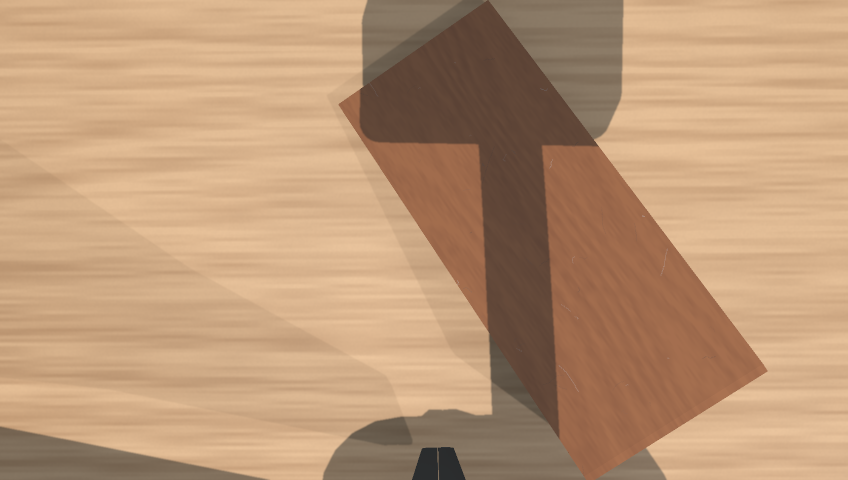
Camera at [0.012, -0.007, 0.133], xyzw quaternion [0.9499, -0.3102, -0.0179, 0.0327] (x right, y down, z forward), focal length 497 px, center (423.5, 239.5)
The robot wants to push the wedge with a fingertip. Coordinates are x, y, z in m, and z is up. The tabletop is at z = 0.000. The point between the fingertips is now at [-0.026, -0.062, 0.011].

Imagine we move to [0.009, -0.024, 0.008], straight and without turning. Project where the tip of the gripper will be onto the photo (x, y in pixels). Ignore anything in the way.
[461, 266]

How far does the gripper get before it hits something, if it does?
About 0.036 m
